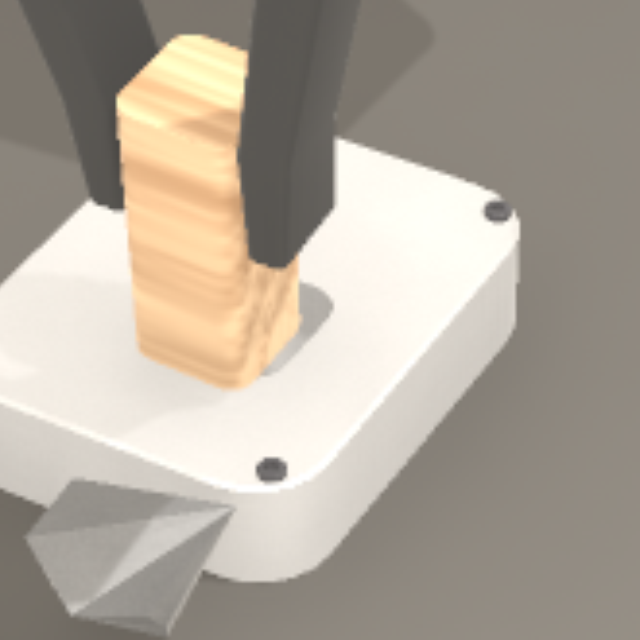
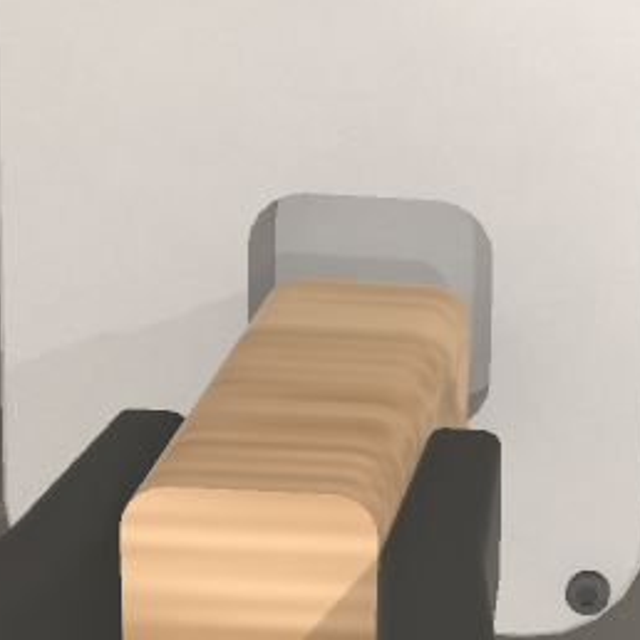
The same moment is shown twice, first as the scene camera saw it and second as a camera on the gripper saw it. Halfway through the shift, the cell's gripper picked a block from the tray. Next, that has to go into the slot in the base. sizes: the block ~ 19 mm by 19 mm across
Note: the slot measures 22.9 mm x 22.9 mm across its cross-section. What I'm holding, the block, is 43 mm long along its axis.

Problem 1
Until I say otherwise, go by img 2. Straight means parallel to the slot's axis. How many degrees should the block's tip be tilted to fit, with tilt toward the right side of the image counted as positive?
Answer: 2°
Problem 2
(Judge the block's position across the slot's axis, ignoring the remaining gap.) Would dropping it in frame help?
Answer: No
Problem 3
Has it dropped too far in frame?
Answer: Yes
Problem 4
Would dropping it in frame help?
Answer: No
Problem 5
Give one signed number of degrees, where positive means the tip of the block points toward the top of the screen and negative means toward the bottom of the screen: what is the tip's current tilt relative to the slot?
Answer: 3
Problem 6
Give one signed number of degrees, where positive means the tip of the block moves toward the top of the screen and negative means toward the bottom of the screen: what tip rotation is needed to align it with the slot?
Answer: -3
